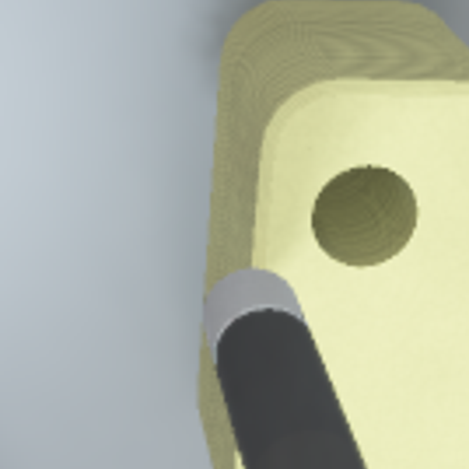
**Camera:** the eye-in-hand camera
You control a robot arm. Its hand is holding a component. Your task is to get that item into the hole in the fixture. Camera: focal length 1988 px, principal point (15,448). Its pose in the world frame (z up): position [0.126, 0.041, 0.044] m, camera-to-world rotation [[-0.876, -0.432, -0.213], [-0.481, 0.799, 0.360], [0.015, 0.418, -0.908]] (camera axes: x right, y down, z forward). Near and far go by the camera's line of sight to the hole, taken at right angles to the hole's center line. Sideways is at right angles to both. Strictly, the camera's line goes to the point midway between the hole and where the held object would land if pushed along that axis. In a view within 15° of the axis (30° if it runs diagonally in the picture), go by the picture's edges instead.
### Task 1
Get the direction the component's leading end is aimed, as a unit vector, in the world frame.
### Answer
[0.00, 0.00, -1.00]

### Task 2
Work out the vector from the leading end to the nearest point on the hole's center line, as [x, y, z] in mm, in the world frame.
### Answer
[-9.0, -11.3, 0.0]

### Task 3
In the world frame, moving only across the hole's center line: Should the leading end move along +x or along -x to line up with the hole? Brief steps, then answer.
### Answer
Move right ≈ 14.5 mm, along [-0.58, -0.82, 0.00]
Move to the far side ≈ 0.8 mm, along [-0.82, 0.58, 0.00]
x: 14.5 × -0.58 + 0.8 × -0.82 = -9.1 mm
So: -x

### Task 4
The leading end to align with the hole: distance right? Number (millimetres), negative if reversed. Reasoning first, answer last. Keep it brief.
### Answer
Leading end at (249,310), hole at (364,216)
Gap along the axis ≈ 12.8 mm
Pushed straight in, it lands at (234,267)
Its miss has a component of 139.2 px left
Scale that way ≈ 9.61 px/mm
Offset = 139.2 / 9.61 = 14.5 mm
So: 14.5

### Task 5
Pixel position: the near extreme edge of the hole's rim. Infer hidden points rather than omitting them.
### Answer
(344,170)

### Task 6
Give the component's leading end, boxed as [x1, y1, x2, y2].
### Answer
[211, 274, 287, 345]

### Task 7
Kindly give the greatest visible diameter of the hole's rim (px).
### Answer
109 px

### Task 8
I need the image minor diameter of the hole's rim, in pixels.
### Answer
99 px

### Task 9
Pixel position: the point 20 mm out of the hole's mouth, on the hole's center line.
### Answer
(401,281)

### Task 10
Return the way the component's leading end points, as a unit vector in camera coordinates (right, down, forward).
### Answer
[-0.01, -0.42, 0.91]

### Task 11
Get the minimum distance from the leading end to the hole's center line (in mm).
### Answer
14.5 mm
